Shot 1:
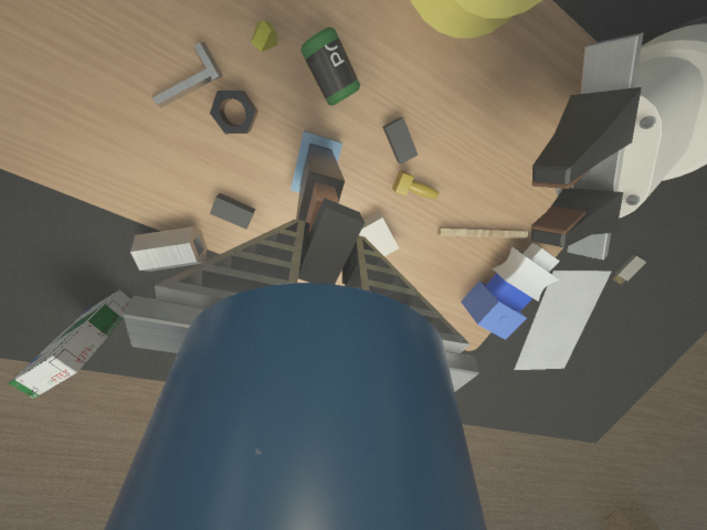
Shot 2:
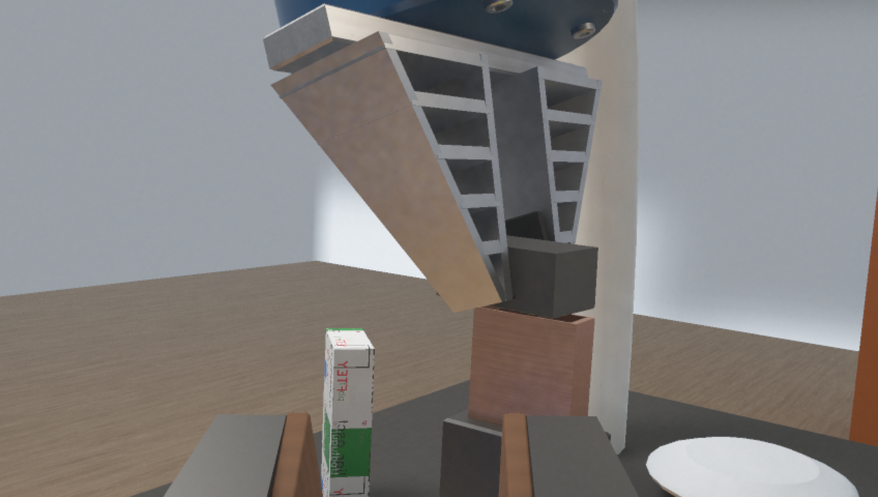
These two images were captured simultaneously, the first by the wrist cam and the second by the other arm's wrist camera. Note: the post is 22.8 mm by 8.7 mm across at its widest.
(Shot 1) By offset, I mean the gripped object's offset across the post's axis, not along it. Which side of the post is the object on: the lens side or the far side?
the far side

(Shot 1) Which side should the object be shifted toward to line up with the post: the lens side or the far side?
the lens side

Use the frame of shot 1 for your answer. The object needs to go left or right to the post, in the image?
Left

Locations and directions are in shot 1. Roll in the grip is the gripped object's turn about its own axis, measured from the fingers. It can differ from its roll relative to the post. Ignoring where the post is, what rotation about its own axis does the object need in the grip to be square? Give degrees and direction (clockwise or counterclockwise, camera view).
7° counterclockwise

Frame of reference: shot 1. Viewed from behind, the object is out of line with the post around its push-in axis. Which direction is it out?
Clockwise
